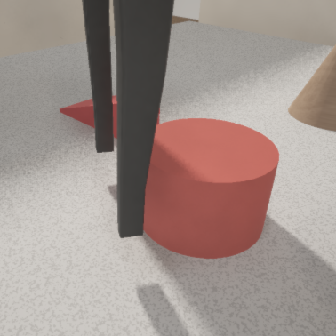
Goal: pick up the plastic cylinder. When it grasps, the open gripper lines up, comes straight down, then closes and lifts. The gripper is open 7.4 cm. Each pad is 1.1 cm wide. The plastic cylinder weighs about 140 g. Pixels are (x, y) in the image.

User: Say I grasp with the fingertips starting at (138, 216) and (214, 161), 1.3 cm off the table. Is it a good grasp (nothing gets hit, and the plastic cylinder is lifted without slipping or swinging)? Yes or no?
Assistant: Yes
